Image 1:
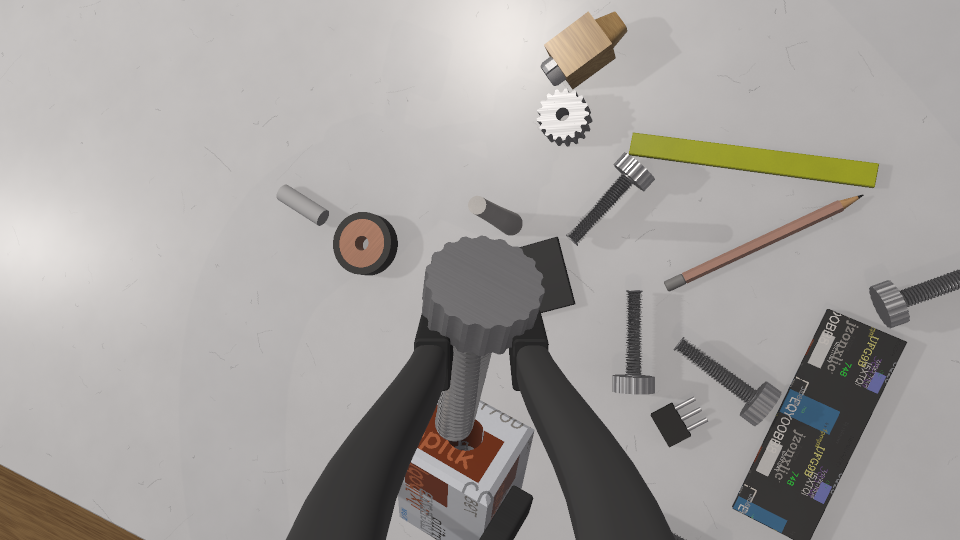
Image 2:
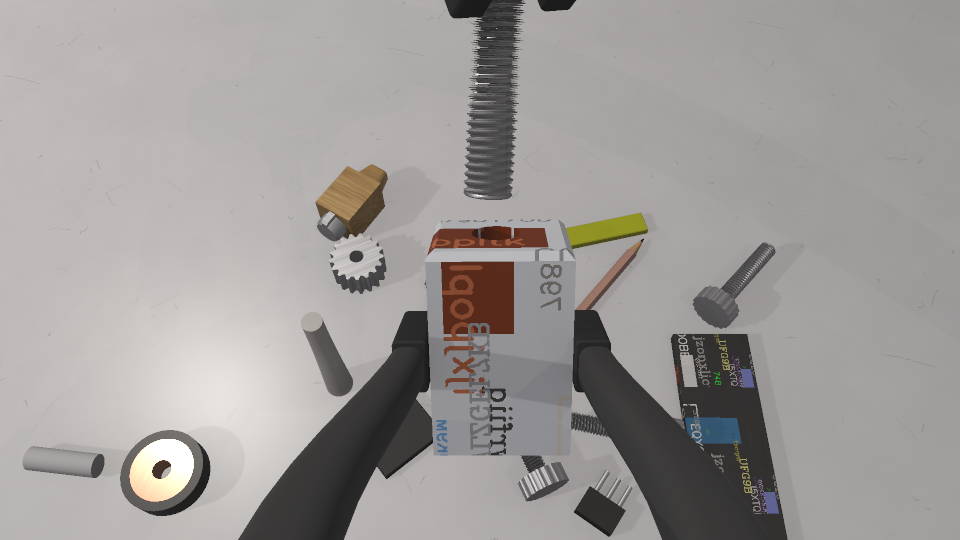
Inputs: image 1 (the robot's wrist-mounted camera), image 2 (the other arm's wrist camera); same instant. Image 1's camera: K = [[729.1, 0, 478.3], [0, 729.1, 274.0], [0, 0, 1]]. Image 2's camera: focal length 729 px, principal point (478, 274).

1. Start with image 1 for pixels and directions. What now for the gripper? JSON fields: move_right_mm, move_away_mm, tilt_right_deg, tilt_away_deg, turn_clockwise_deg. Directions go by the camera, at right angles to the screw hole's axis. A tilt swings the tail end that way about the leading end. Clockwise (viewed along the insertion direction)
{"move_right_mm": 3.8, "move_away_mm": 3.1, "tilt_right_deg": -5, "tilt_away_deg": 0, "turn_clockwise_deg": 0}
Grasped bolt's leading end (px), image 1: (453, 425)
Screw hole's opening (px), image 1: (465, 433)
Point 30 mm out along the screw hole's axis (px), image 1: (469, 383)
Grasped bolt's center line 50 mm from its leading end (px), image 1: (474, 330)
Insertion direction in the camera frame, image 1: [-0.05, 0.65, 0.76]
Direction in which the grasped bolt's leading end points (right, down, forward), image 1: [-0.13, 0.65, 0.75]
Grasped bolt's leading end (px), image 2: (487, 195)
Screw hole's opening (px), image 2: (495, 232)
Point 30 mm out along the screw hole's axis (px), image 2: (494, 110)
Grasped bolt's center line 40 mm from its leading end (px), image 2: (498, 18)
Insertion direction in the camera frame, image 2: [0.02, 0.94, 0.33]
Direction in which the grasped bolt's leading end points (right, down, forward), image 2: [-0.06, 0.95, 0.29]
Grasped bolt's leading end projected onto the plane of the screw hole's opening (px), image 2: (488, 238)
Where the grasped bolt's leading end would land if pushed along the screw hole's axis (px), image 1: (452, 441)

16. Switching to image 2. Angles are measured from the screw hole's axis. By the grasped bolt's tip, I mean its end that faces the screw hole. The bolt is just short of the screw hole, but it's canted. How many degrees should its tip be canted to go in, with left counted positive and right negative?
-4°

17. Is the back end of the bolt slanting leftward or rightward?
It slants rightward.
